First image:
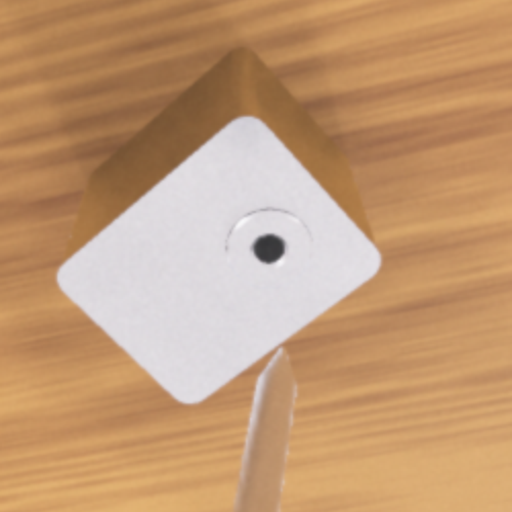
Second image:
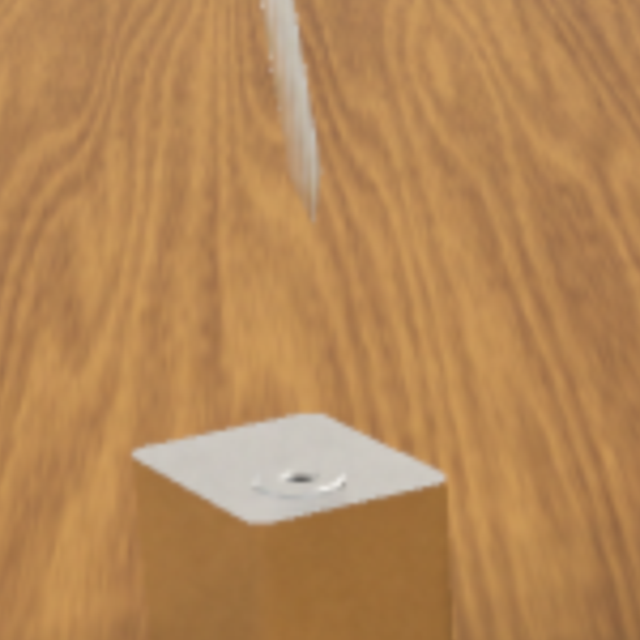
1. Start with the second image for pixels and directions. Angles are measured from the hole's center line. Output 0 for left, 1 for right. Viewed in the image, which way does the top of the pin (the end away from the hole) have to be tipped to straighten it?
1

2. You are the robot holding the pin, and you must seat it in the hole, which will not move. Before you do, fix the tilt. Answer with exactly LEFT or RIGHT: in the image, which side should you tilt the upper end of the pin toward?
RIGHT

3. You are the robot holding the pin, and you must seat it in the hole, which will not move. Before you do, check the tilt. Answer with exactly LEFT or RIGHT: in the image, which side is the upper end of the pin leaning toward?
LEFT

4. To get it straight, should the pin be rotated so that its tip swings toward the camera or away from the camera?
Away from the camera

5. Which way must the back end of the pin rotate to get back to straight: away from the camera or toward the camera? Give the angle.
Toward the camera, 10°

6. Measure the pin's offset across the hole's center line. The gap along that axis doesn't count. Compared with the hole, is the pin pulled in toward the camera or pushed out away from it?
Pulled in

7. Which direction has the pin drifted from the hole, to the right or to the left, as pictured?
It has drifted to the right.

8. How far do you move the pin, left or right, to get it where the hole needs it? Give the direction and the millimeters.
4.0 mm left

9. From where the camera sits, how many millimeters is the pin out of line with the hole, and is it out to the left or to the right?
4.0 mm, to the right
